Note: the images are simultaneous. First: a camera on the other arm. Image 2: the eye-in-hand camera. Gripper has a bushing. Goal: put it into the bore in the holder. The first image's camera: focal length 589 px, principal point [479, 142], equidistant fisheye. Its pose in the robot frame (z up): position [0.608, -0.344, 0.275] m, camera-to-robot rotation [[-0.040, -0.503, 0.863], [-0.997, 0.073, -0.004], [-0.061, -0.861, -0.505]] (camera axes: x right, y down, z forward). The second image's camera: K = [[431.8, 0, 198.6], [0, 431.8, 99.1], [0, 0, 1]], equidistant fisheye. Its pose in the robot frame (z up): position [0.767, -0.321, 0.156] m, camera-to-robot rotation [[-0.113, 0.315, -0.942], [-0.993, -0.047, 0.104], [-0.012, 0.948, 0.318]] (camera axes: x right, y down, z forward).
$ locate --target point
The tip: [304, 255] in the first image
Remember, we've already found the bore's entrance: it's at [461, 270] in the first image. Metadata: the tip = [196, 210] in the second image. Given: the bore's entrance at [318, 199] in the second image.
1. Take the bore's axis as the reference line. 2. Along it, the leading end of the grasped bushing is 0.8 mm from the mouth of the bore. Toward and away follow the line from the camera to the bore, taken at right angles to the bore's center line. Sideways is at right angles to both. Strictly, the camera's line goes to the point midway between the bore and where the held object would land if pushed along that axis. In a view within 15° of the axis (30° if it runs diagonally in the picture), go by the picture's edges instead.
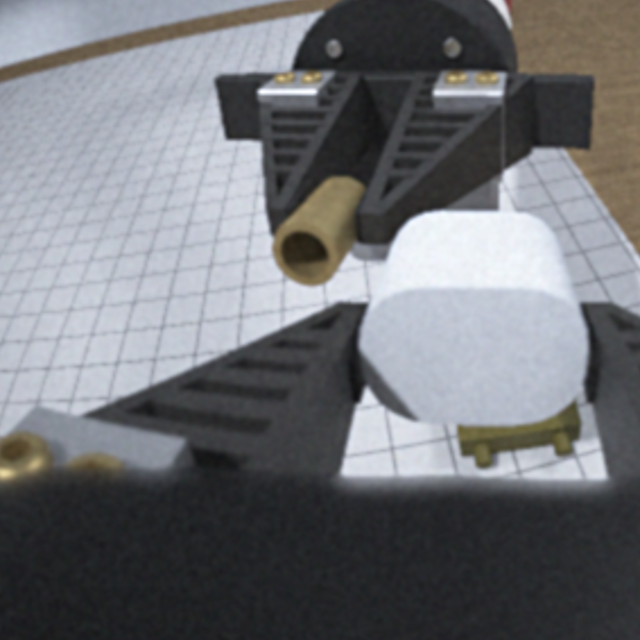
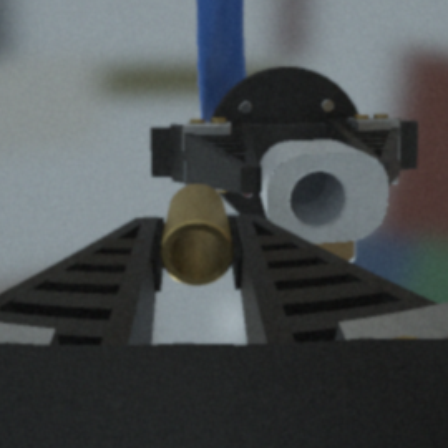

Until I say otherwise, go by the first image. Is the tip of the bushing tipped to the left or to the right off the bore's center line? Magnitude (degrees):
3 degrees left
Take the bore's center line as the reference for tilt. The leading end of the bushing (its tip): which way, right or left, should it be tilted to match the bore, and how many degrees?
Right, 3°
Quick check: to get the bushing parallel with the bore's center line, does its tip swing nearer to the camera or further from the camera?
nearer
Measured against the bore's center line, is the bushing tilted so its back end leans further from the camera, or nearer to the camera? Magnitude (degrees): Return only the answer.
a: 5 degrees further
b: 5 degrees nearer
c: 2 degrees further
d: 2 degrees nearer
b
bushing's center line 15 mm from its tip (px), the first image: [330, 221]
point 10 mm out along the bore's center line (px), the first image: [463, 247]
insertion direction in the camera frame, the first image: [-0.01, 0.21, -0.98]
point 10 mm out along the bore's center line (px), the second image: [327, 210]
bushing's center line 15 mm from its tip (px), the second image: [196, 235]
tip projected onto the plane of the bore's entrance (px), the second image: [197, 210]
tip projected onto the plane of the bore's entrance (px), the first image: [303, 256]
